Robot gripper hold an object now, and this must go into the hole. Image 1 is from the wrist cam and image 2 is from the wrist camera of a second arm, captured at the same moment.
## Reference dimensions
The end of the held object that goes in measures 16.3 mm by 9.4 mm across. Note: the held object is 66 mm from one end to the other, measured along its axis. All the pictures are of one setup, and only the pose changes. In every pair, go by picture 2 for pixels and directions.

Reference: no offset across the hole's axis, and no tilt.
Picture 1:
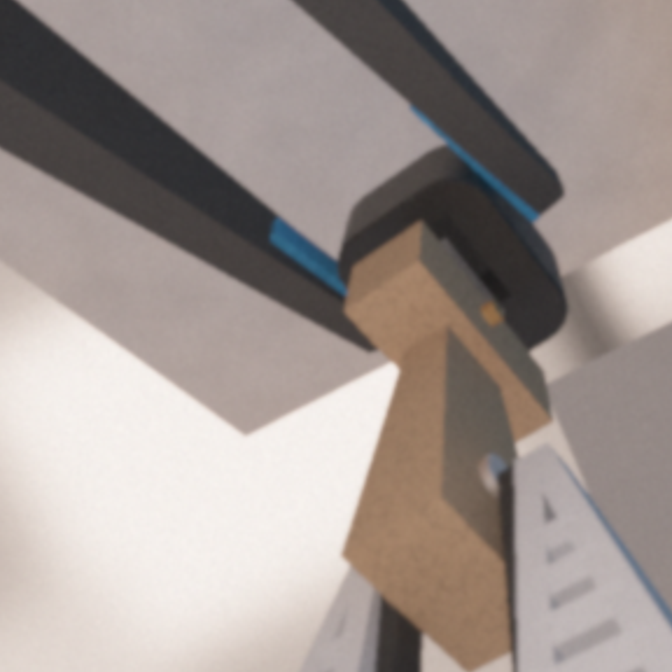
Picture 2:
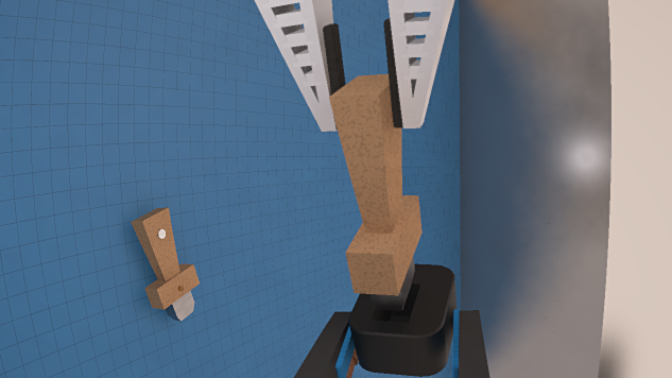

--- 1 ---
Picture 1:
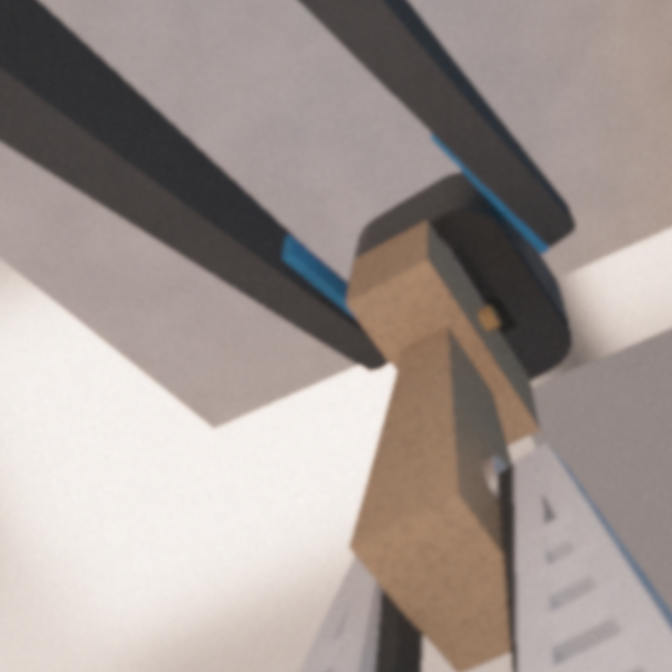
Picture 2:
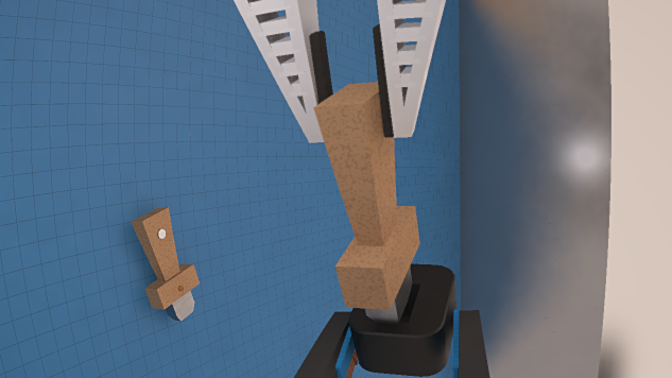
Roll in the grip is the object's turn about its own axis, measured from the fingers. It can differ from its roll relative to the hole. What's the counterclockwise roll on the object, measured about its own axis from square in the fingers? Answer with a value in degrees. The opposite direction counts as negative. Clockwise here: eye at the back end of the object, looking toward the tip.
-6

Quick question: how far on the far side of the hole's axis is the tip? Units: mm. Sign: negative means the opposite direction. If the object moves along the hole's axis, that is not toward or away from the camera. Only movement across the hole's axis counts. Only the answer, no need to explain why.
-5

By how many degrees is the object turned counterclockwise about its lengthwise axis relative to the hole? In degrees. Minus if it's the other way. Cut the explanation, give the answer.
-2

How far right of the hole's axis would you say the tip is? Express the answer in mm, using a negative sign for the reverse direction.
-2
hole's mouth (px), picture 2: x=396, y=301
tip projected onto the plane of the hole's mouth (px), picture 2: x=392, y=312

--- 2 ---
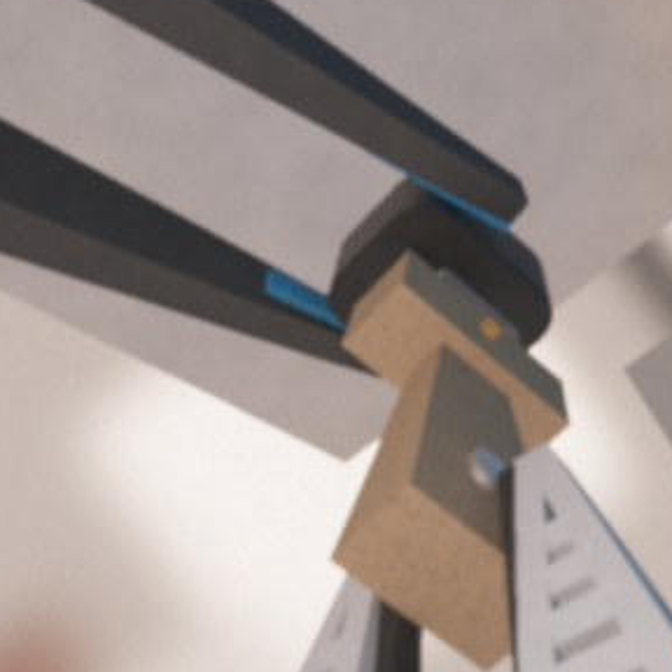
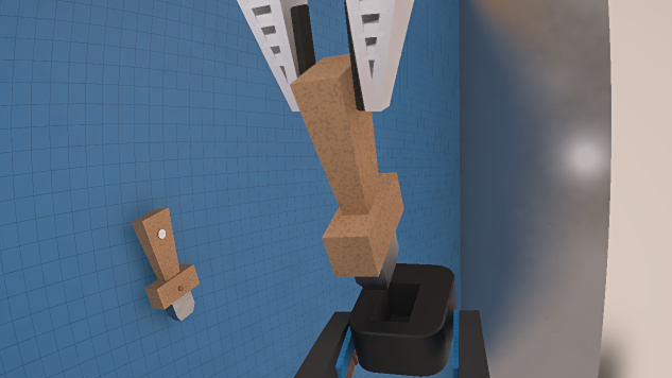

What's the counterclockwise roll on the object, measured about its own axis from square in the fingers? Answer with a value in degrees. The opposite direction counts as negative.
12

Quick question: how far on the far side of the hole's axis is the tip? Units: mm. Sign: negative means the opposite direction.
4

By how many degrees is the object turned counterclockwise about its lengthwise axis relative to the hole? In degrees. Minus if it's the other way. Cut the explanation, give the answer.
0

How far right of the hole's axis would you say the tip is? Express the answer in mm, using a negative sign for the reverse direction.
-3
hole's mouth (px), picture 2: x=396, y=301
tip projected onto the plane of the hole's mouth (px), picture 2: x=384, y=295

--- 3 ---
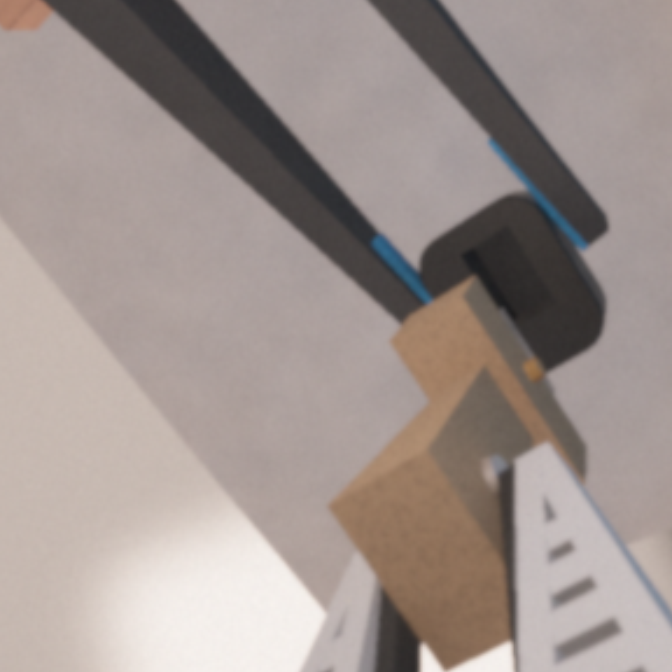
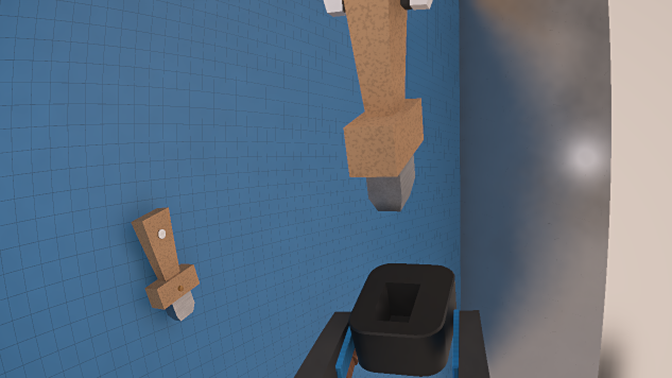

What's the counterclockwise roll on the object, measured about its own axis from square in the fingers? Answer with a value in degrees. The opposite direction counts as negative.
-1

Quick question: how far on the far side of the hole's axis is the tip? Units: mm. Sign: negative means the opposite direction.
8

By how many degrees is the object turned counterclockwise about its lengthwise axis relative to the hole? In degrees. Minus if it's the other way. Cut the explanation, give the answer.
0

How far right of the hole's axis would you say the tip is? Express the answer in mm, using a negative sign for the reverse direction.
3
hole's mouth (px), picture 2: x=396, y=301
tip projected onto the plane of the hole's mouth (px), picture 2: x=404, y=284

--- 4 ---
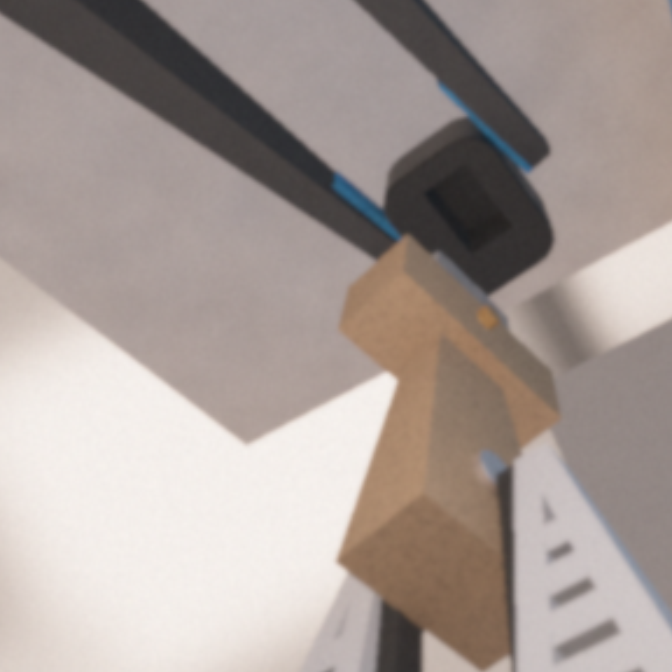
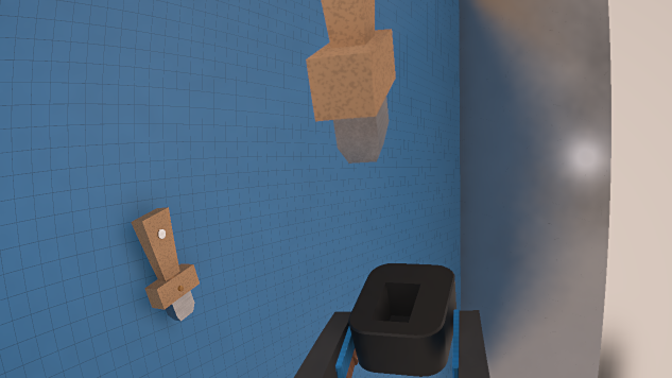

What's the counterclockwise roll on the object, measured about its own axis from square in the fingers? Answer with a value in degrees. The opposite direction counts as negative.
7

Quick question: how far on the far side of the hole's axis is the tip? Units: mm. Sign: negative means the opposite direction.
-7

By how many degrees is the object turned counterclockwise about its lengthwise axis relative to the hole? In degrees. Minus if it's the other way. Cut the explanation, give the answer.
7

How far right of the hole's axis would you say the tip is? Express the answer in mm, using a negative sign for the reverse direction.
-2
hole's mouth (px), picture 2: x=396, y=301
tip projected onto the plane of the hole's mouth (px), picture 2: x=391, y=317
